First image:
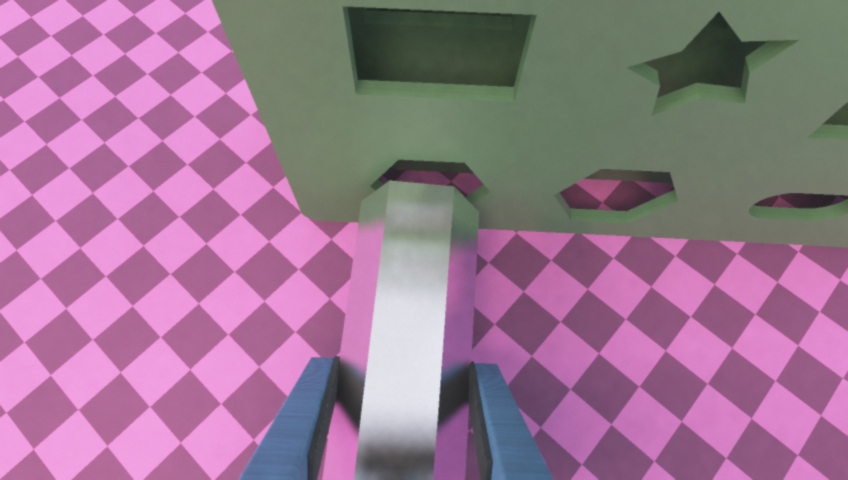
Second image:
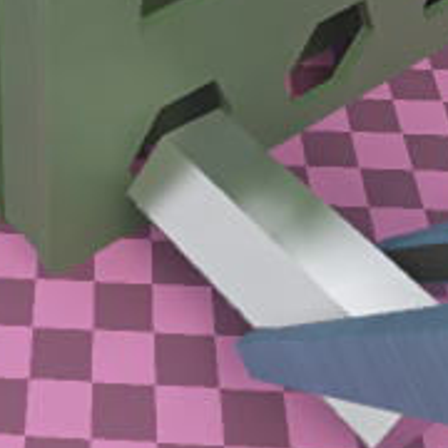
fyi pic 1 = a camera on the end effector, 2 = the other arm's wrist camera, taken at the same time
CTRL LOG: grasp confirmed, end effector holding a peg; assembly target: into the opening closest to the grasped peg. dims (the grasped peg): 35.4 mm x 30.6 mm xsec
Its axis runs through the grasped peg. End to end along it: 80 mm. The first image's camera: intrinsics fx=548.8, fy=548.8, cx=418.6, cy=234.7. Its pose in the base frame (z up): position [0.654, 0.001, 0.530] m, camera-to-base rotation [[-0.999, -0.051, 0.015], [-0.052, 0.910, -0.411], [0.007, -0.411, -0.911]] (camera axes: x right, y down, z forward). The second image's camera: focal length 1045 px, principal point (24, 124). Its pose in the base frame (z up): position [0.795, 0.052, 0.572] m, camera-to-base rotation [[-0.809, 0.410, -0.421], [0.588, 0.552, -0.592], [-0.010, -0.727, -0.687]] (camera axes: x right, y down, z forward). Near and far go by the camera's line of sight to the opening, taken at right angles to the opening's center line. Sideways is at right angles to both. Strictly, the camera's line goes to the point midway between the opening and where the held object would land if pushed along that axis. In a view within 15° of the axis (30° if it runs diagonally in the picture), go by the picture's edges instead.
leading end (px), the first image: (420, 206)
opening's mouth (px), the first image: (430, 189)
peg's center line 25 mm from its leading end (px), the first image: (412, 287)
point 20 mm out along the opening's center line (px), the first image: (427, 251)
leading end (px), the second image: (182, 164)
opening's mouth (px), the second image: (182, 139)
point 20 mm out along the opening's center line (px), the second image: (238, 186)
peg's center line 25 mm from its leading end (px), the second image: (249, 230)
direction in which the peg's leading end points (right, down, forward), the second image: [-0.56, -0.60, 0.57]
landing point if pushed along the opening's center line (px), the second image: (172, 156)
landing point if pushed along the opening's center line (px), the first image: (420, 195)

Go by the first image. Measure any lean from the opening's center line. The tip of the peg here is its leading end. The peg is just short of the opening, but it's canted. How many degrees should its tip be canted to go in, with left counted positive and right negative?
+2°

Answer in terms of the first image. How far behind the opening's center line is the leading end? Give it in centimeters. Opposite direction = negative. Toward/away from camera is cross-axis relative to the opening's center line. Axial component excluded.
0.5

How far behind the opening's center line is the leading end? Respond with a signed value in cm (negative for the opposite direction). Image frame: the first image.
0.5

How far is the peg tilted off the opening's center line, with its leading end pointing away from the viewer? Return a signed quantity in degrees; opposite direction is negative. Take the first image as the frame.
-3

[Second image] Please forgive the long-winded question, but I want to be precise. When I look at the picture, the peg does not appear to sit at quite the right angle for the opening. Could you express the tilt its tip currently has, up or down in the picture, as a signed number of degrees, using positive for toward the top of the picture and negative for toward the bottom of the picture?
+3°

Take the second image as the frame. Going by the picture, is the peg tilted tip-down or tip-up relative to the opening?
tip-up
